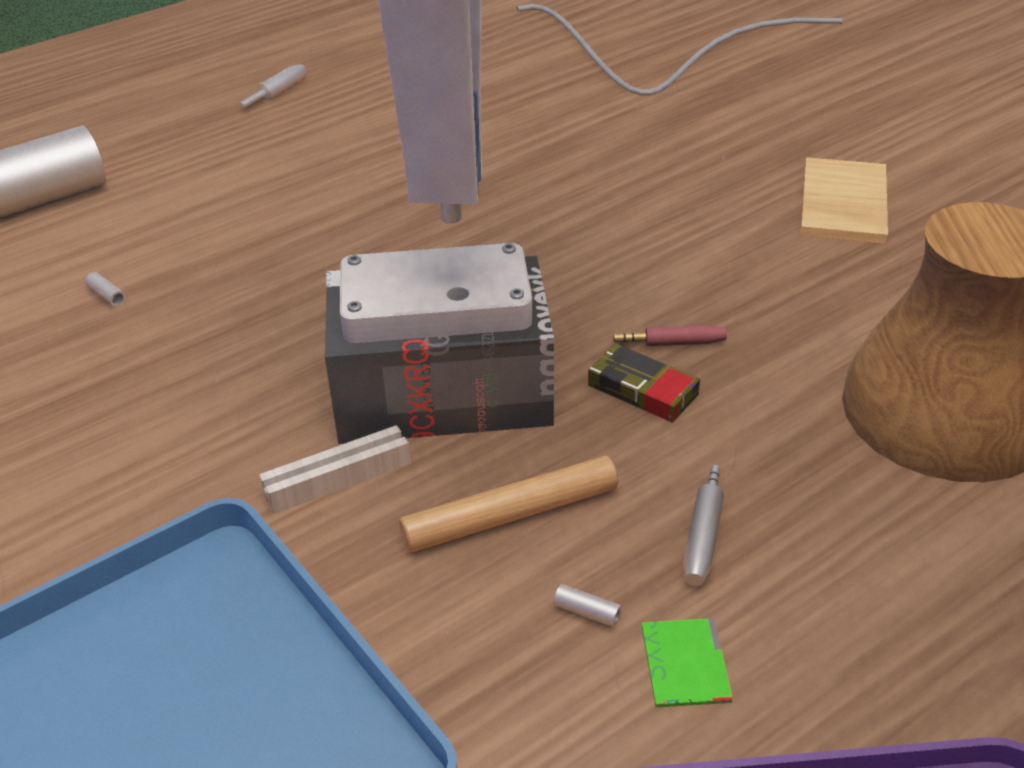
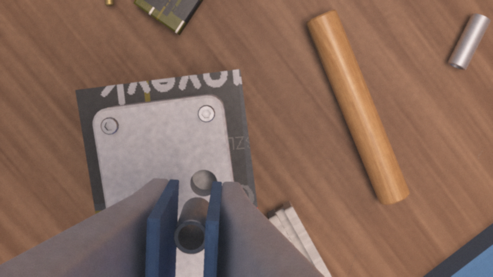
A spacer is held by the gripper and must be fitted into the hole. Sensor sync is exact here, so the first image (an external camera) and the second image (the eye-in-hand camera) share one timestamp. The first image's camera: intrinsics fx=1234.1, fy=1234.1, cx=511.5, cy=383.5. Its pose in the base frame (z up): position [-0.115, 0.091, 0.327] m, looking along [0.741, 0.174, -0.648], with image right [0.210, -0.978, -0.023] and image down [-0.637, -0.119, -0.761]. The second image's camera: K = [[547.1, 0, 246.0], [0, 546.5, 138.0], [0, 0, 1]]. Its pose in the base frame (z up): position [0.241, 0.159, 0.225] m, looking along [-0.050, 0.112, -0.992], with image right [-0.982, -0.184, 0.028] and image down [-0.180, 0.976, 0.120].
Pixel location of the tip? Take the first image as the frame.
(451, 217)
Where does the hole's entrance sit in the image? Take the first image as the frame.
(457, 293)
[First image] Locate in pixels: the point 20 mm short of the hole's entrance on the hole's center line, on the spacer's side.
(455, 249)
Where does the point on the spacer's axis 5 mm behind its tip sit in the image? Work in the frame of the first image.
(450, 205)
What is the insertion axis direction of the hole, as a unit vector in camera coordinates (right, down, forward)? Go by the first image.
[0.02, 0.76, 0.65]
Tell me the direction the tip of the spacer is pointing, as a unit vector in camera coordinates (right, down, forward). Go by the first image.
[0.02, 0.76, 0.65]
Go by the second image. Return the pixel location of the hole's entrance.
(203, 183)
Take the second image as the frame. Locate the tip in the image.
(197, 211)
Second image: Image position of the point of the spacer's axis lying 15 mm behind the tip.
(193, 228)
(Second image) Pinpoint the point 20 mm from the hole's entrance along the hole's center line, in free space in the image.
(200, 197)
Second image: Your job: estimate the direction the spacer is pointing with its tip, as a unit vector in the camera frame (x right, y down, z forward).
[-0.03, -0.12, 0.99]
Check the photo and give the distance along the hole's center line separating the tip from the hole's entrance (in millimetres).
33.4 mm
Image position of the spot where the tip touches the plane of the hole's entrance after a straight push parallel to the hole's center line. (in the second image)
(203, 185)
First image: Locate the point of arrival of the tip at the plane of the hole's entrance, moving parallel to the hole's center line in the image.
(456, 293)
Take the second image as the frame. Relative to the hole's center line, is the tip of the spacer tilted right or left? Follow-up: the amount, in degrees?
0 deg
